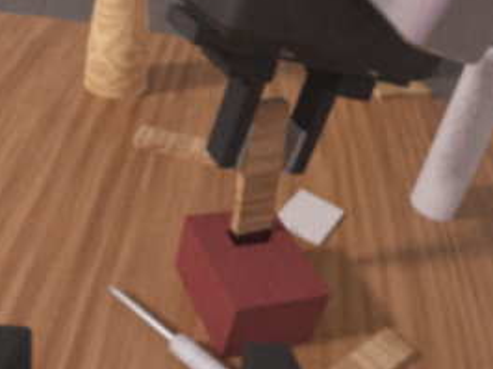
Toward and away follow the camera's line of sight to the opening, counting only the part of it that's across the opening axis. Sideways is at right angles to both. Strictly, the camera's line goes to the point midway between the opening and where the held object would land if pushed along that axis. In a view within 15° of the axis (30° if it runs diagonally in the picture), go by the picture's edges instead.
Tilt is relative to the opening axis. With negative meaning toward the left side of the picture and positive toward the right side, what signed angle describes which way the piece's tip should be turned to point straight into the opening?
-5.7°

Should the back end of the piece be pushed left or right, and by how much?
Right, 5.7°

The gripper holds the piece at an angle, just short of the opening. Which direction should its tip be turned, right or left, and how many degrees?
Left, 5.7 degrees

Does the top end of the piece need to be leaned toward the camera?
No

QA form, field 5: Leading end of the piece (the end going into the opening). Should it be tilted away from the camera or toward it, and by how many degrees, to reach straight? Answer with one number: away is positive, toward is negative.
-2.5°

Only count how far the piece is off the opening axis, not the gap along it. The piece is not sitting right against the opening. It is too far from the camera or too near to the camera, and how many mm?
Too far from the camera, by 3.2 mm.

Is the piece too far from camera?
Yes

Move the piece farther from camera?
No

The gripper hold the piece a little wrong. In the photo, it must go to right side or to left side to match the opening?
Right side
